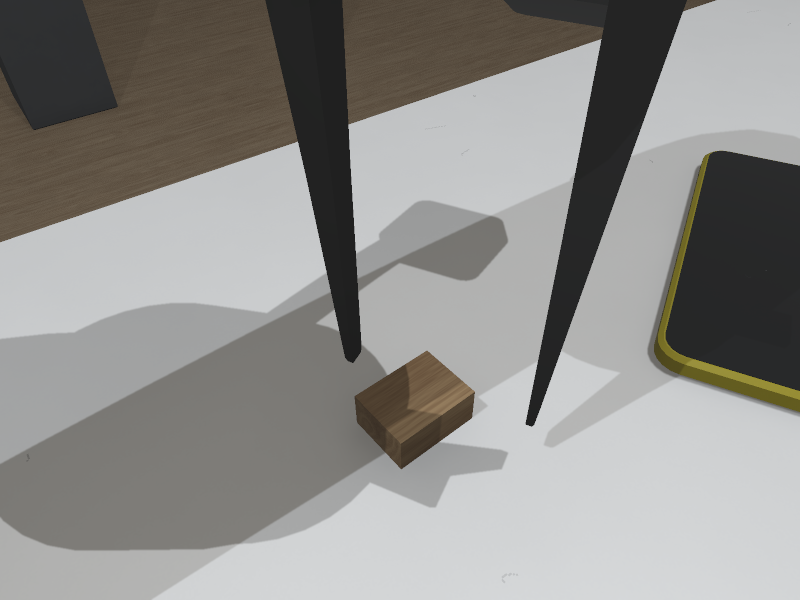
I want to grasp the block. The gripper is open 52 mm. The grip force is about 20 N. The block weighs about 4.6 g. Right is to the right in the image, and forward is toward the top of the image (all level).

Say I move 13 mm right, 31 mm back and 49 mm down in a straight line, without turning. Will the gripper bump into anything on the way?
Yes.
